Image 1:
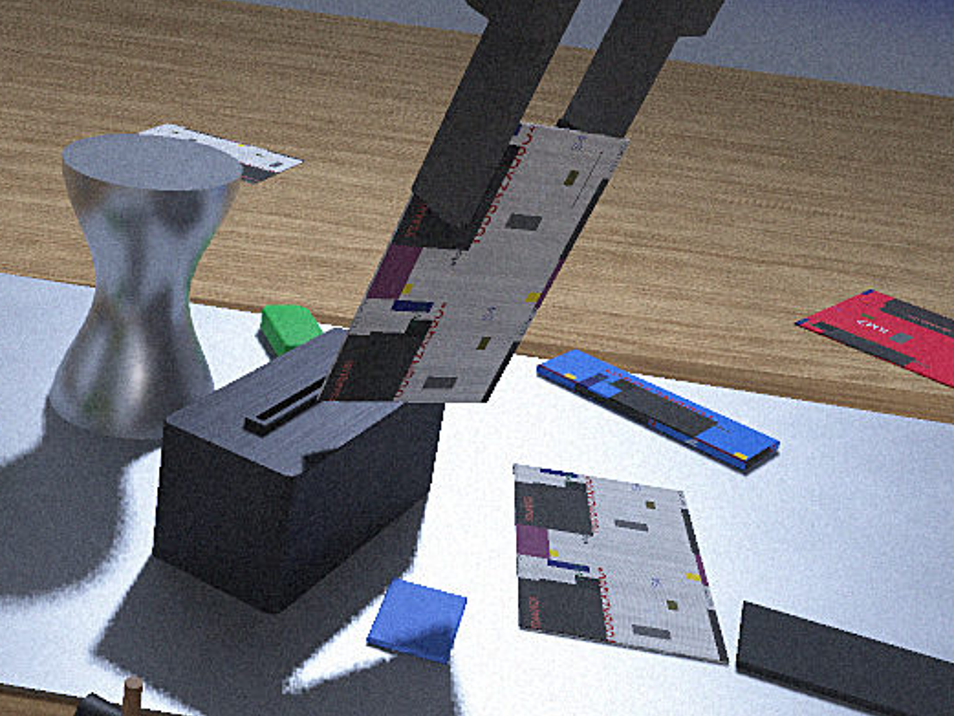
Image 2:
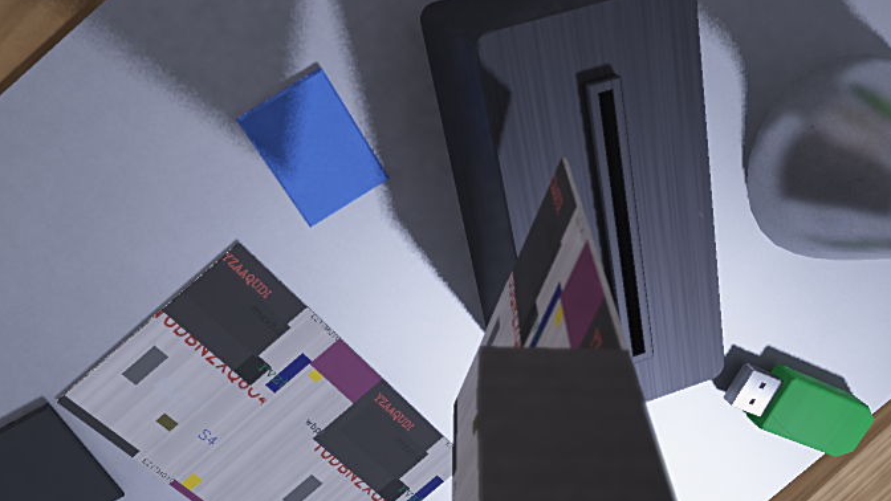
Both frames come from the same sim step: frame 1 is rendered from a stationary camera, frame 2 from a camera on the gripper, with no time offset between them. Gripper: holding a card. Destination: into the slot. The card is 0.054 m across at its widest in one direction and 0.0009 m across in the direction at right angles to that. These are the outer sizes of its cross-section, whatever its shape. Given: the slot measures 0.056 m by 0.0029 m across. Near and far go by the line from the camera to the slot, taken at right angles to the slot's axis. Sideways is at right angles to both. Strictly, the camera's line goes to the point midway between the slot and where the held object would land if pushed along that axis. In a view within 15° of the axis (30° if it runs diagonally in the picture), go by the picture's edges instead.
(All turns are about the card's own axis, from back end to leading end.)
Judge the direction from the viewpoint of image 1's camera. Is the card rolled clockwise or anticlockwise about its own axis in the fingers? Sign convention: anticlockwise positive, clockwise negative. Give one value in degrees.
-19
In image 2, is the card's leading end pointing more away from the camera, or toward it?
Away
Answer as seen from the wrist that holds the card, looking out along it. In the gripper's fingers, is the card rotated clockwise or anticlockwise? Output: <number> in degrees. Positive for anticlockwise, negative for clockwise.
-19
